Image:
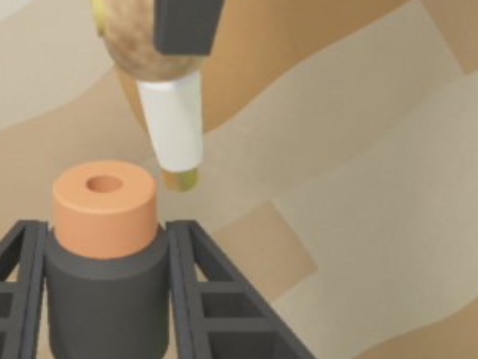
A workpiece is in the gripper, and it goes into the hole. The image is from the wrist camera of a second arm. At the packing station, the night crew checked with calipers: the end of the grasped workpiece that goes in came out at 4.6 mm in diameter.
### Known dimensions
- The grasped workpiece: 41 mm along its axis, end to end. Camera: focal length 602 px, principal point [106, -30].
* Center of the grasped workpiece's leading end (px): [180, 180]
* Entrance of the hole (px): [104, 183]
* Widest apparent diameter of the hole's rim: 37 px
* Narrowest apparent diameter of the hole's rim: 18 px
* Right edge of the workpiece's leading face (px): [198, 178]
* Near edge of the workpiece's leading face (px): [182, 192]
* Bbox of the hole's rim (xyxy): [86, 174, 123, 192]
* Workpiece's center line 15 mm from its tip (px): [165, 81]
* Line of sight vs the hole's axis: 62°
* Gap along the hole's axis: 2.8 mm
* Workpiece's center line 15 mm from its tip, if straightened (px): [179, 67]
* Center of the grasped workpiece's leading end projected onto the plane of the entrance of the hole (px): [181, 200]
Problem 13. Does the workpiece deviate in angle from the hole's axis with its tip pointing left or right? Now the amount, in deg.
Right, 7°
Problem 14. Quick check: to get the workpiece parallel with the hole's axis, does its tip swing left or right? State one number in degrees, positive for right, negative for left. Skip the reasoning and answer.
-7
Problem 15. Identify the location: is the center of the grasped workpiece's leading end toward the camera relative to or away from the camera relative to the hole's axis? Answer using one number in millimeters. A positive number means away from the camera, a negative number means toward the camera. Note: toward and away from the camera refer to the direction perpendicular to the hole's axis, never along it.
-4.6
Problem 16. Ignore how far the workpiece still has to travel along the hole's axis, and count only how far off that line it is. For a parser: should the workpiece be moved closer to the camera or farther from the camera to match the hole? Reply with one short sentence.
It should be moved farther from the camera.
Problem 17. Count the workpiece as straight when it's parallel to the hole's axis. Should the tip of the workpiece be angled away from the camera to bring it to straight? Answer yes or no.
no
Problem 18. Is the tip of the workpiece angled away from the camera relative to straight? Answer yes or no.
yes
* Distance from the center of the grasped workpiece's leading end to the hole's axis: 11.2 mm
